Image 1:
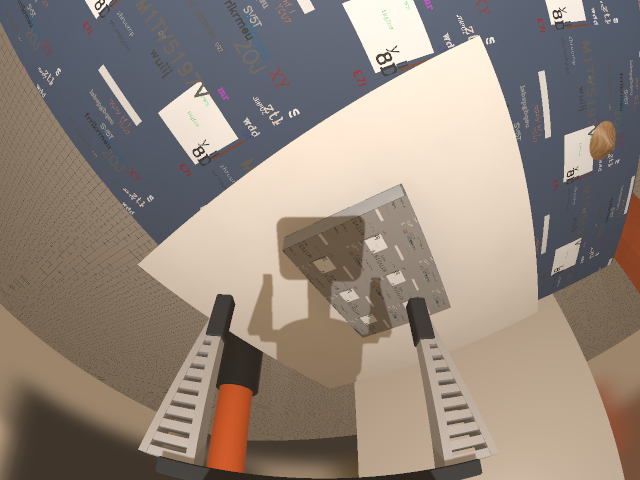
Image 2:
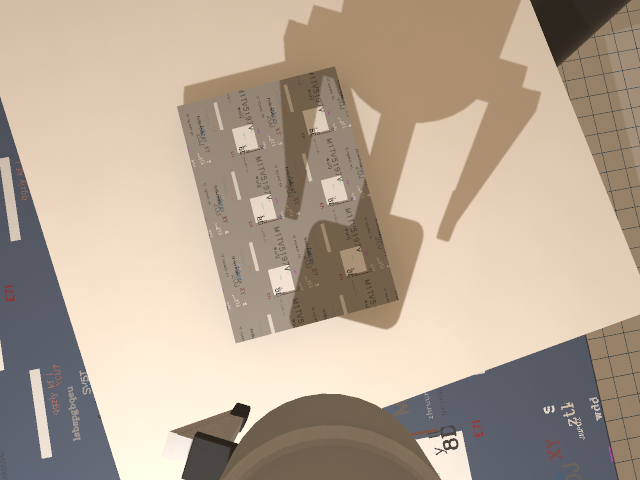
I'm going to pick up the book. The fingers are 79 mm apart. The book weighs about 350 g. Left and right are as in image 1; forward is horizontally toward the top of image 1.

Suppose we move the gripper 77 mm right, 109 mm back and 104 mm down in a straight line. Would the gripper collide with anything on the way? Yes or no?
No
